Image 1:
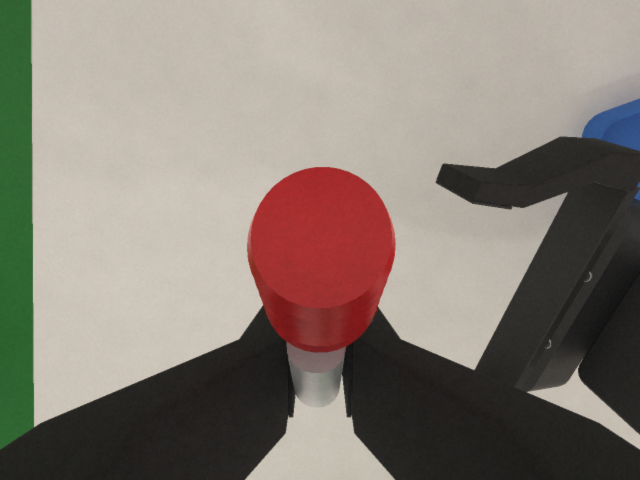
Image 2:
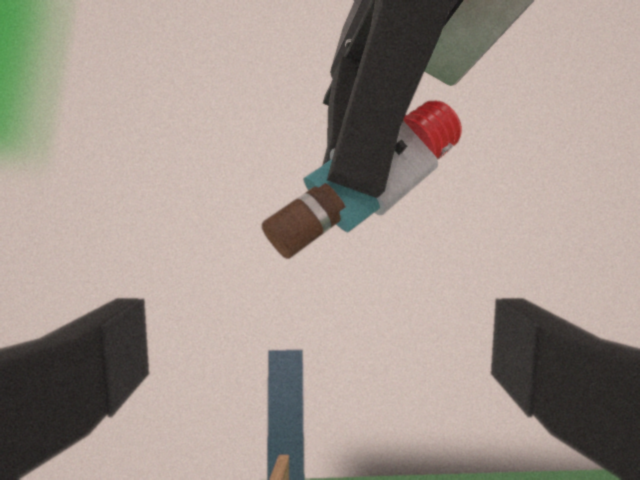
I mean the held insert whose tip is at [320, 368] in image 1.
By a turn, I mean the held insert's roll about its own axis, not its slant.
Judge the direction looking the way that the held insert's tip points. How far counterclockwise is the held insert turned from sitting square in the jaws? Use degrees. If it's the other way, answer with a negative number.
-5

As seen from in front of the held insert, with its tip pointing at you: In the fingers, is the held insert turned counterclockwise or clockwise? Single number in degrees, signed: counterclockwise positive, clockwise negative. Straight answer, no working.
5

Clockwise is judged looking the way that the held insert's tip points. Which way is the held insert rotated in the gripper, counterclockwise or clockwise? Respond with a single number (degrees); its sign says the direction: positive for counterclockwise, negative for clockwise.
-5
